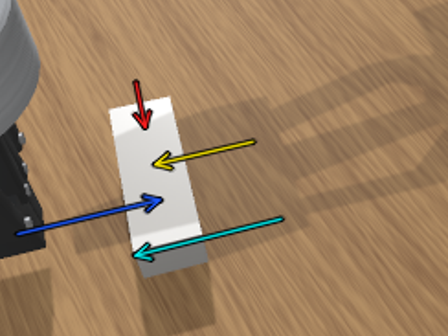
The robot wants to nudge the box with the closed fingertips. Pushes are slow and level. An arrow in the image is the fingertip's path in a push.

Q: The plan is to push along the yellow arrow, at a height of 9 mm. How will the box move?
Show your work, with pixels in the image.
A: The push goes from (253, 141) to (155, 164).
In the image, it goes mostly left.
The center of mass is at (157, 183).
The push's line passes above the center of mass.
Pushing left, above the center of mass, turns it counterclockwise.
Answer: It slides, and turns counterclockwise by about 15° (seen from above).
